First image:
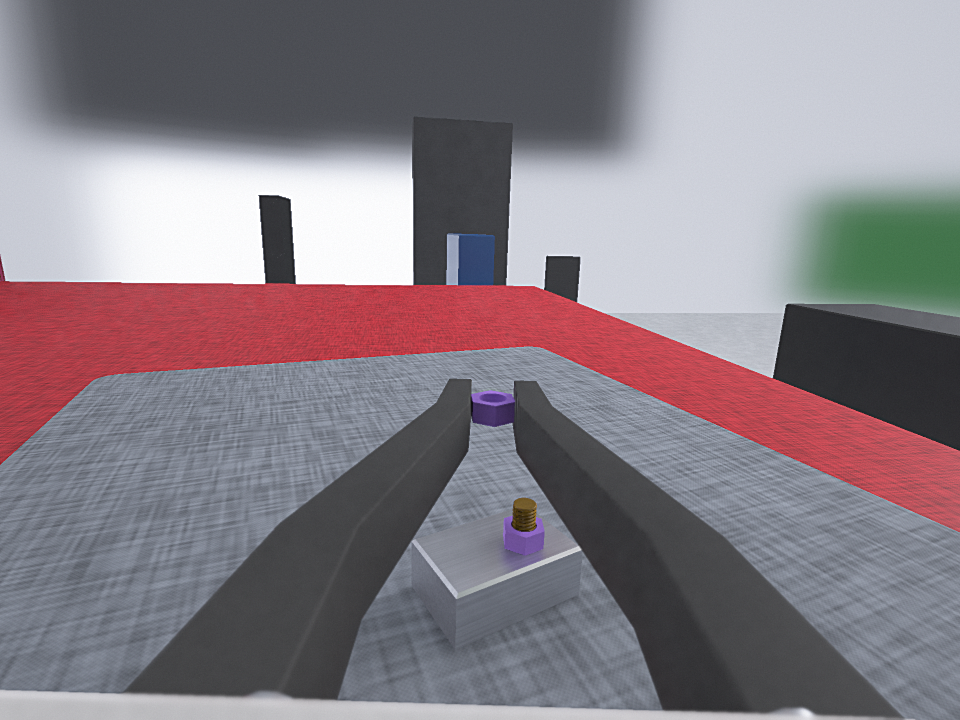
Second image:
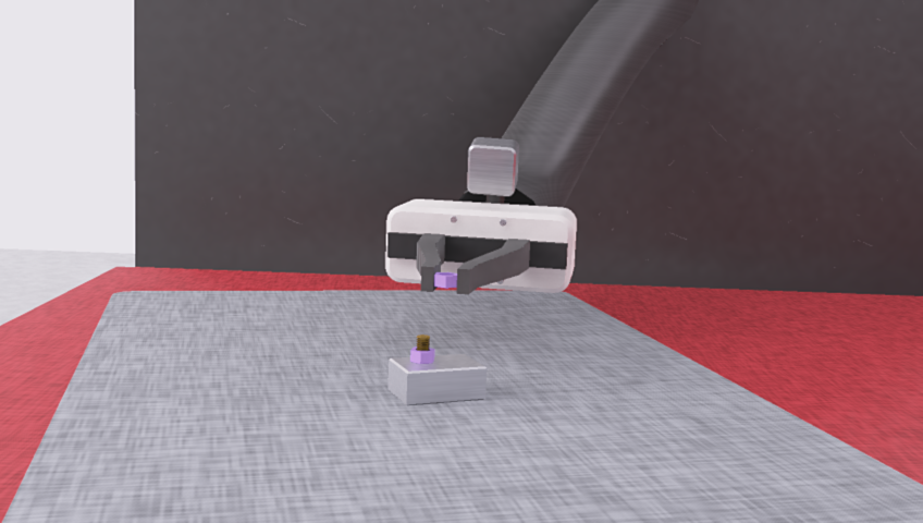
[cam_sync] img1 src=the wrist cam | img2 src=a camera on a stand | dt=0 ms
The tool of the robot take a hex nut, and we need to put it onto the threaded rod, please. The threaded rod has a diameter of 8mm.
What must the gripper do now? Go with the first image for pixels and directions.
Move the hex nut 11.7 mm right and 2.3 mm away from the camera. Then push it straight on.
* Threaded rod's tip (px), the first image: (525,503)
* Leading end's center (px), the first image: (492,418)
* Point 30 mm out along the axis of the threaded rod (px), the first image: (529,417)
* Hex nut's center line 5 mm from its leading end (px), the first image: (492,403)
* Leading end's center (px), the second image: (446,285)
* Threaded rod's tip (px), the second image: (423,336)
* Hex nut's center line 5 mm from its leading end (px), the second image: (446,277)
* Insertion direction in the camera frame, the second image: [-0.04, 0.99, 0.15]
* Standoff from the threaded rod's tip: 29.8 mm
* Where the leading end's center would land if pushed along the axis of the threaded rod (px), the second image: (444,337)
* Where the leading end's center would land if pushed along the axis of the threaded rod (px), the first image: (489,504)
